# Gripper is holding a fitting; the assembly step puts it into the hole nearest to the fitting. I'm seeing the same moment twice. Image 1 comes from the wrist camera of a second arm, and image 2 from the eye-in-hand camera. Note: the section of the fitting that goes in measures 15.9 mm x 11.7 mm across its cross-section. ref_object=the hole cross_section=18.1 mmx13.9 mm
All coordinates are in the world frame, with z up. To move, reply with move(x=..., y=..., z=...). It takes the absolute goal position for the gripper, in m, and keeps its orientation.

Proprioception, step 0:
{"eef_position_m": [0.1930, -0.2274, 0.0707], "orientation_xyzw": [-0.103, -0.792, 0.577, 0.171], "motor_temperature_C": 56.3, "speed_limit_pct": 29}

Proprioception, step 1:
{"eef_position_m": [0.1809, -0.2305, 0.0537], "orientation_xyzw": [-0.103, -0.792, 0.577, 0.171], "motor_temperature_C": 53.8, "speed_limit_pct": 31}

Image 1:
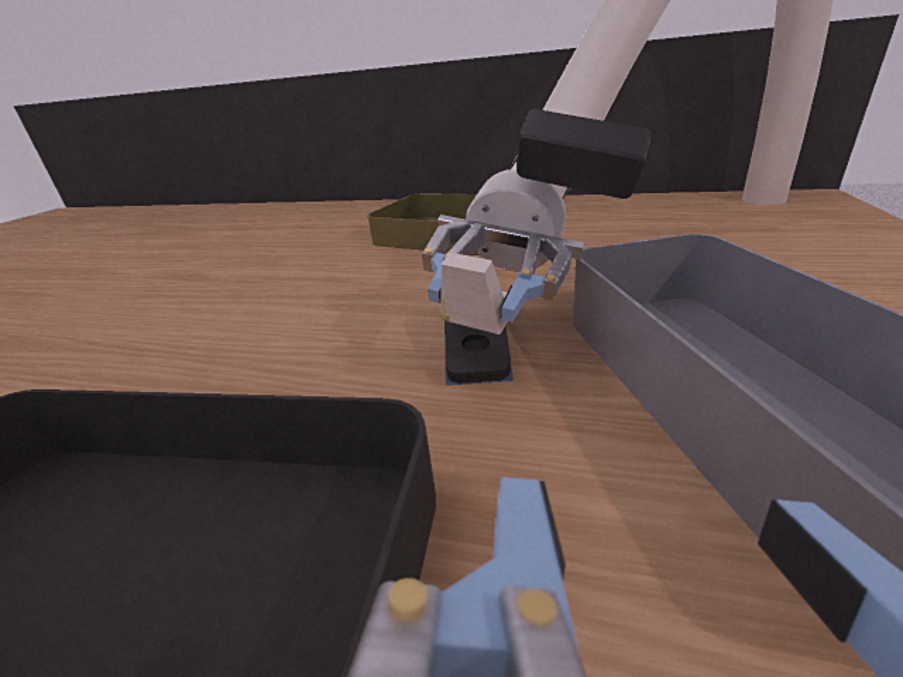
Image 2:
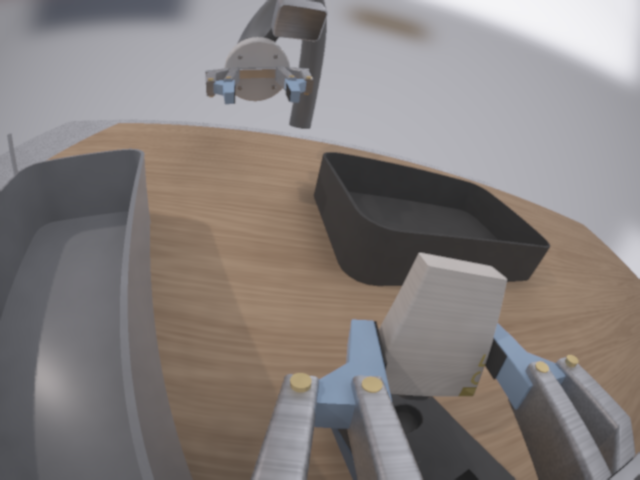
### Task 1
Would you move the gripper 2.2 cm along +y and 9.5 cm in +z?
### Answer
move(x=0.1809, y=-0.2085, z=0.1487)
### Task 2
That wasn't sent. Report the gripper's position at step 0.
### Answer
[0.1930, -0.2274, 0.0707]
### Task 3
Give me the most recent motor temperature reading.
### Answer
53.8 C
